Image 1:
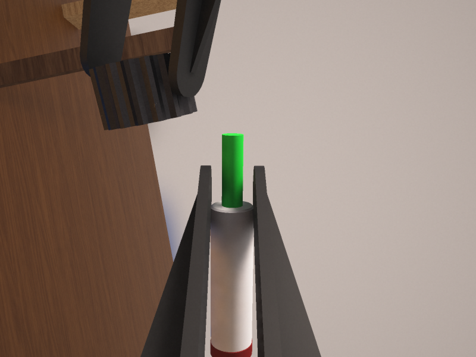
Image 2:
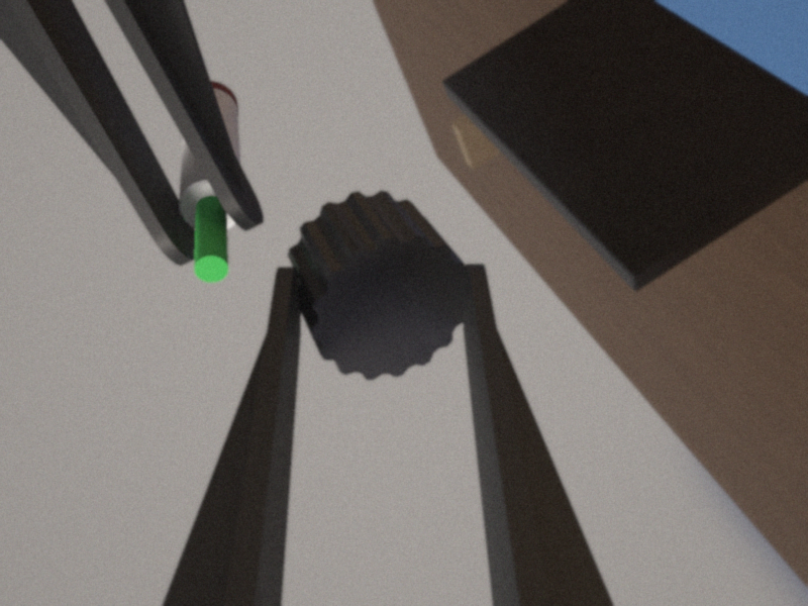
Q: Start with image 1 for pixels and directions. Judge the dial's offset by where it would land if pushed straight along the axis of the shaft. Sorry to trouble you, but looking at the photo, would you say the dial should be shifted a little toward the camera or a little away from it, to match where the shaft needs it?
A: toward
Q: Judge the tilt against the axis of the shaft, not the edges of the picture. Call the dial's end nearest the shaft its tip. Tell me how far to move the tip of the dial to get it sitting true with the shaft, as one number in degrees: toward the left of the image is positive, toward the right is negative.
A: 11.4°
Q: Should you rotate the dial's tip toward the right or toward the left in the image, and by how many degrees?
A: Toward the left, 11.4°
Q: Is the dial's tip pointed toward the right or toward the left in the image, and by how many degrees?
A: Toward the right, 11.4°
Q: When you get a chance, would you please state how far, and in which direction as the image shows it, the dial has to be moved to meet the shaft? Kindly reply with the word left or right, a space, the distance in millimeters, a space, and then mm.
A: right 28 mm
